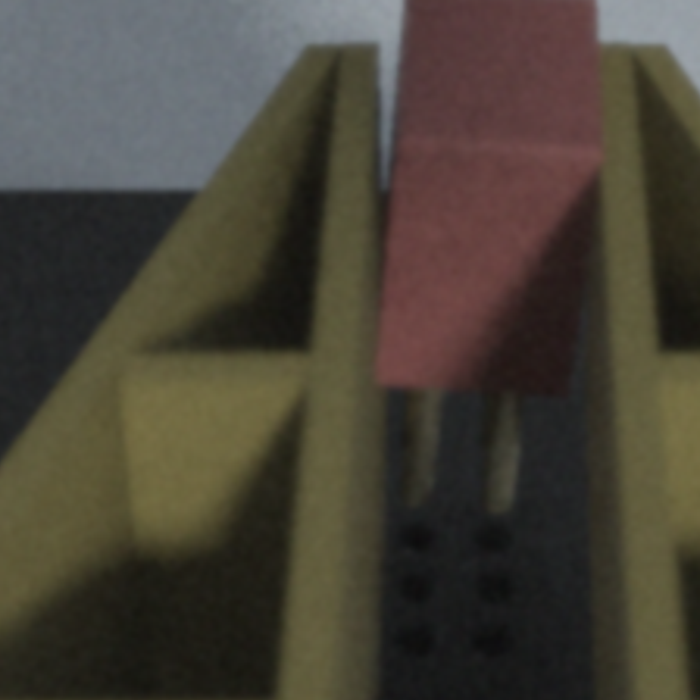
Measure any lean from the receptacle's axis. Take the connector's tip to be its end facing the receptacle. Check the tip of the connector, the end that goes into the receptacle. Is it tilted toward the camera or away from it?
Away from it
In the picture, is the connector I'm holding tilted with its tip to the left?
Yes
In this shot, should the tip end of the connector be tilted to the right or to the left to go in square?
It should be tilted to the right.
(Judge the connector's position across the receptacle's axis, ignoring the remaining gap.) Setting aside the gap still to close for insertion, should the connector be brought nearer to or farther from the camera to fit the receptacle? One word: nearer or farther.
nearer
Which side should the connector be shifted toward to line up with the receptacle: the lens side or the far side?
the lens side
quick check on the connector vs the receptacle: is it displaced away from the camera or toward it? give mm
away from the camera, 1 mm
